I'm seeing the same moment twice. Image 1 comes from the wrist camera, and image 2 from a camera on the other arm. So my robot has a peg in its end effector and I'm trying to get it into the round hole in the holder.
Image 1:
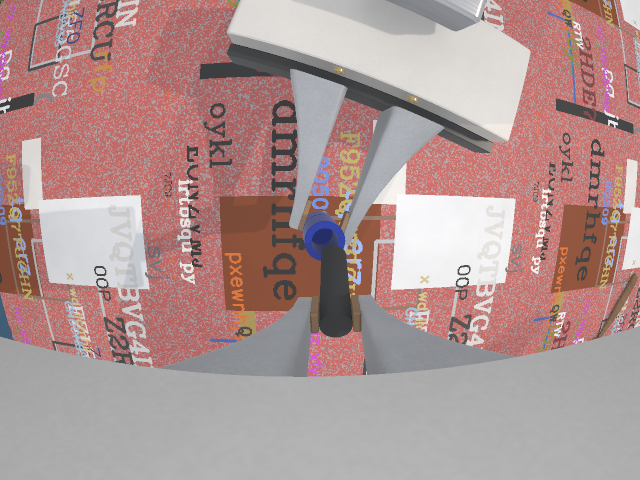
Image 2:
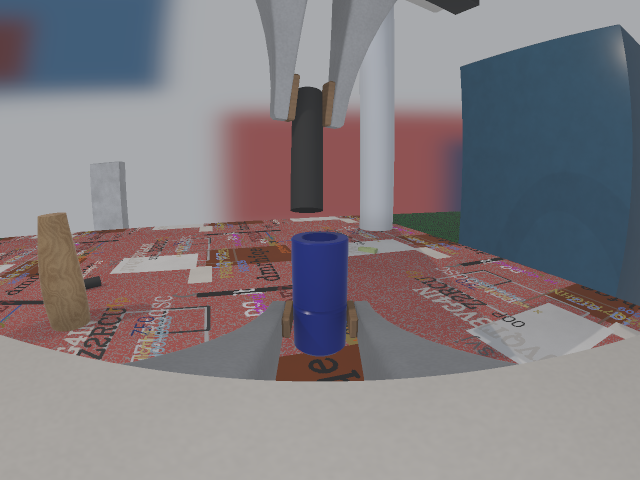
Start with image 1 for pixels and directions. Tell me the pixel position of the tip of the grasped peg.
(333, 256)

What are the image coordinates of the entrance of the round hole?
(325, 241)

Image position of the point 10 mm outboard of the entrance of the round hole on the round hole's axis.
(327, 246)

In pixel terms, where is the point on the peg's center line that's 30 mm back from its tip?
(335, 305)

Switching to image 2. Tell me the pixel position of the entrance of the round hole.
(319, 236)

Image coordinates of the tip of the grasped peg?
(306, 210)

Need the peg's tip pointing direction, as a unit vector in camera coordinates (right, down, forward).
[0.00, 0.99, -0.11]

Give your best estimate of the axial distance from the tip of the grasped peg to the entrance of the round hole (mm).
7.4 mm

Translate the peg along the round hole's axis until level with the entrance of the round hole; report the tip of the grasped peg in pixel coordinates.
(306, 234)

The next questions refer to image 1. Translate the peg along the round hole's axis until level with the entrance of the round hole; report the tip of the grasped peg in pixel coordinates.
(331, 251)

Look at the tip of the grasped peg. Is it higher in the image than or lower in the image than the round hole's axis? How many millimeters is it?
Lower, 4.5 mm

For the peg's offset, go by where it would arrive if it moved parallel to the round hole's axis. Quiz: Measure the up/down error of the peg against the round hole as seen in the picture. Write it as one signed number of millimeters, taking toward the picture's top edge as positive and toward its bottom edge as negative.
-4.5 mm

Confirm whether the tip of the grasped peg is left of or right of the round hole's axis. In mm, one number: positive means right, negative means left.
2.7

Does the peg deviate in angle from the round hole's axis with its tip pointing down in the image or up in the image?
Up

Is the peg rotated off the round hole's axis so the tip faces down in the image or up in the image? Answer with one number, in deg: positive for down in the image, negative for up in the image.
-17.3

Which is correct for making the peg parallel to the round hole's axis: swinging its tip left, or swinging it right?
Left

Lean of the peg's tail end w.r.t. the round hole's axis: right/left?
Left
